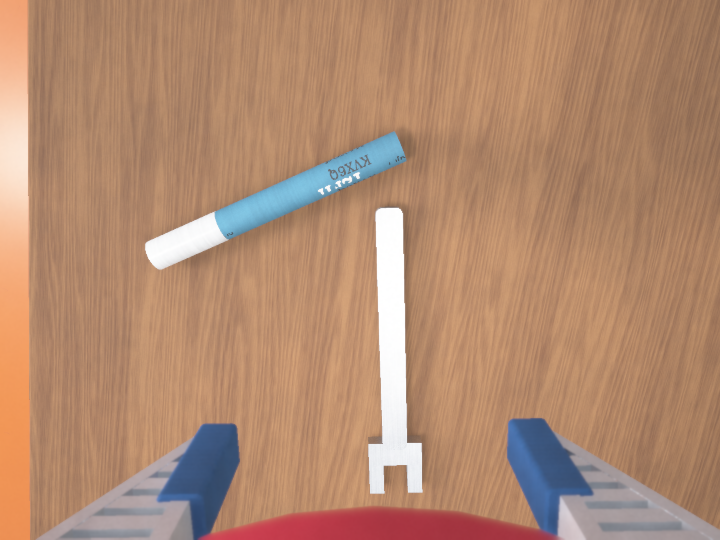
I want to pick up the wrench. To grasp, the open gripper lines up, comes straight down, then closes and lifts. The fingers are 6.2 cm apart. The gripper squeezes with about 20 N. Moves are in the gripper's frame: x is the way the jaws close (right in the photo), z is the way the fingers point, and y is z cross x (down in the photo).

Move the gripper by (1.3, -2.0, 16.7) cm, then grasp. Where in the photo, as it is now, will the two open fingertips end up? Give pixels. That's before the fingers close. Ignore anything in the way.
(334, 241) and (451, 238)

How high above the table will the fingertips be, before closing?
0.4 cm

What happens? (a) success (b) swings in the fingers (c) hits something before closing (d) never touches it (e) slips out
a

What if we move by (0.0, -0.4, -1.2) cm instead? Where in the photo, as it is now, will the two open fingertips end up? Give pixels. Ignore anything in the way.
(224, 457) and (522, 453)

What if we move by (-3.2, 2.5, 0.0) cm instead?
(115, 538) and (369, 535)

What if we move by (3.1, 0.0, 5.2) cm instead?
(372, 357) and (563, 354)

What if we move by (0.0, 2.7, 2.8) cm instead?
(268, 474) and (479, 471)

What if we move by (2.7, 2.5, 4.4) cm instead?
(361, 440) and (554, 437)

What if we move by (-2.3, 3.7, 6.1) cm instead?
(221, 447) and (394, 444)

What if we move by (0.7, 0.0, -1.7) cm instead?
(252, 487) and (562, 483)
